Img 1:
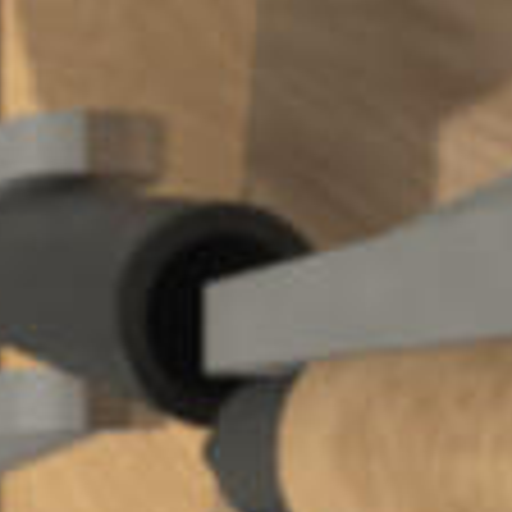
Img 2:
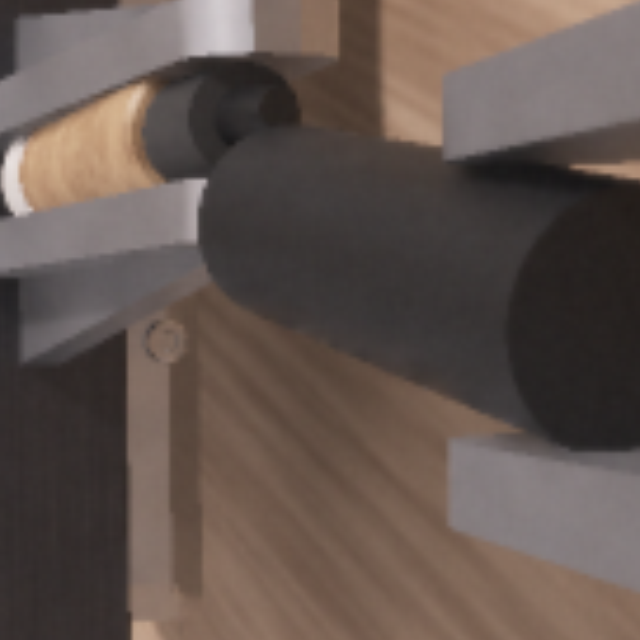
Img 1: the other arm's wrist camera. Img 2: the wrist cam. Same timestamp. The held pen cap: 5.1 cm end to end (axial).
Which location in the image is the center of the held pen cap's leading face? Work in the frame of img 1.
(224,317)

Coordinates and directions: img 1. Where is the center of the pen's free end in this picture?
(224,452)

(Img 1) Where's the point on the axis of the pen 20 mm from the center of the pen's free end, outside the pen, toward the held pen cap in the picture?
(119,452)

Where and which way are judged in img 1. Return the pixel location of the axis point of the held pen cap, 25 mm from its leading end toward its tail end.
(118,290)

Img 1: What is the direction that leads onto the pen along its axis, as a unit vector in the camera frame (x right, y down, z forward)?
[0.26, 0.00, -0.97]

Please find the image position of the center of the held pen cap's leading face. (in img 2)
(290,222)

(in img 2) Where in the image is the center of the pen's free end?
(279,108)

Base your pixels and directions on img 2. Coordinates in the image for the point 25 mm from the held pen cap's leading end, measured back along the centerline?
(430,263)

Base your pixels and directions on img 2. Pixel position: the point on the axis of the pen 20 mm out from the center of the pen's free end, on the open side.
(367,78)

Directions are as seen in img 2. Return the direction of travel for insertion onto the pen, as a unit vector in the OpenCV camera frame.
[-0.26, 0.02, 0.97]

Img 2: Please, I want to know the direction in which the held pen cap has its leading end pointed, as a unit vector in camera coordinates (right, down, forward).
[-0.31, -0.11, 0.95]

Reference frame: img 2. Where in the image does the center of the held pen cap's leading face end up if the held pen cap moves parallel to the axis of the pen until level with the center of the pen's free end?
(286,222)

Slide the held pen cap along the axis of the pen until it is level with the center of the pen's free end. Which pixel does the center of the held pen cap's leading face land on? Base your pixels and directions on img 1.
(231,316)

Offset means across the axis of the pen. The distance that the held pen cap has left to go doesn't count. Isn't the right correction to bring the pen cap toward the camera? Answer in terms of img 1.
Yes

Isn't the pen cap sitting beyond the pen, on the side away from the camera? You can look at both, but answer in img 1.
Yes

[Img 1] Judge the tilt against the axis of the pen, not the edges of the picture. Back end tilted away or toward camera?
away

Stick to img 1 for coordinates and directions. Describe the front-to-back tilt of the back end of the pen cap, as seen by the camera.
Leaning away from the camera

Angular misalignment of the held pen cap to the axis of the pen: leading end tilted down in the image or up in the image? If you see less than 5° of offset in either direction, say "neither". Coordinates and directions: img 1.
Down

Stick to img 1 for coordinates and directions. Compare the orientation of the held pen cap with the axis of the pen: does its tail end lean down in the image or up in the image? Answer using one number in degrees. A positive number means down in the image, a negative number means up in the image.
-7

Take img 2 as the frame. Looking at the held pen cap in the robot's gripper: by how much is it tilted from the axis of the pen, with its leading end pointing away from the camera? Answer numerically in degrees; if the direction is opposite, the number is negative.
-1

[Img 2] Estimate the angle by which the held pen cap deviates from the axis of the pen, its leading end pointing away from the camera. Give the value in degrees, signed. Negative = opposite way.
-1
